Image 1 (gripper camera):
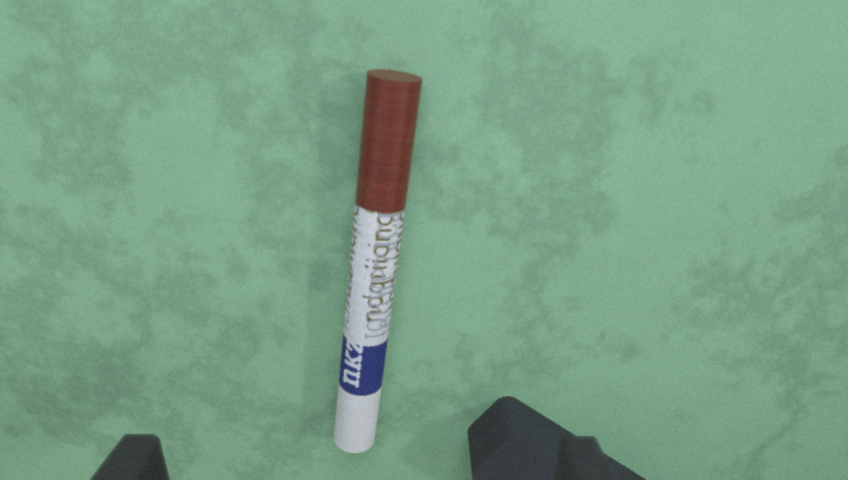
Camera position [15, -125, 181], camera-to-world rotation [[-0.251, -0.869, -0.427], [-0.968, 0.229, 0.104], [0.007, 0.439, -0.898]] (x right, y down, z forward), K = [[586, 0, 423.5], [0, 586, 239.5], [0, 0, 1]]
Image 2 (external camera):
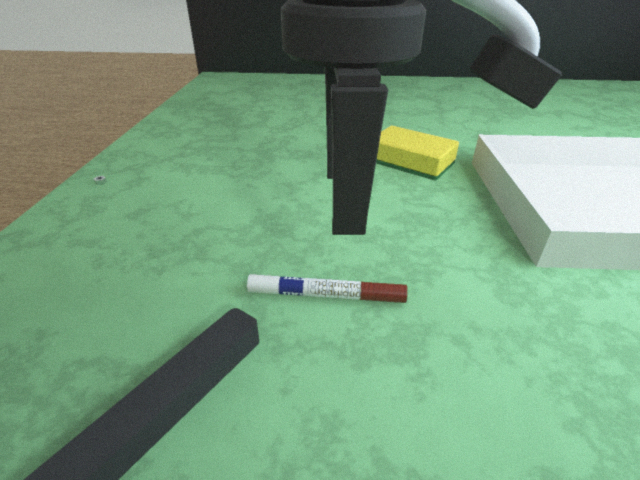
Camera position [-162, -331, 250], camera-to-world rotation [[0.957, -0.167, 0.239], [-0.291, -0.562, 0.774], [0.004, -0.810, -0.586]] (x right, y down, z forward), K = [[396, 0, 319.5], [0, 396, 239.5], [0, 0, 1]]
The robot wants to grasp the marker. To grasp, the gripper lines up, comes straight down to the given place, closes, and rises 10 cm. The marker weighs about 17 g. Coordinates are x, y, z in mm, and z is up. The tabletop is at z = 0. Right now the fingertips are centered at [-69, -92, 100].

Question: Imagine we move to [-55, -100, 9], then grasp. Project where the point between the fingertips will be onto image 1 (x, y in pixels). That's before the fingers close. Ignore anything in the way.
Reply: [399, 209]

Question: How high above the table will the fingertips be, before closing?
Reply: 9 mm

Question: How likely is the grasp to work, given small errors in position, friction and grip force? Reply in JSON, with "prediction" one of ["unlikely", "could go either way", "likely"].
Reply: {"prediction": "could go either way"}

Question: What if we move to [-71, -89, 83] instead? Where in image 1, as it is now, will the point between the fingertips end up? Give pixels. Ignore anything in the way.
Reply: [357, 424]

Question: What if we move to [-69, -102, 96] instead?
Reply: [414, 450]
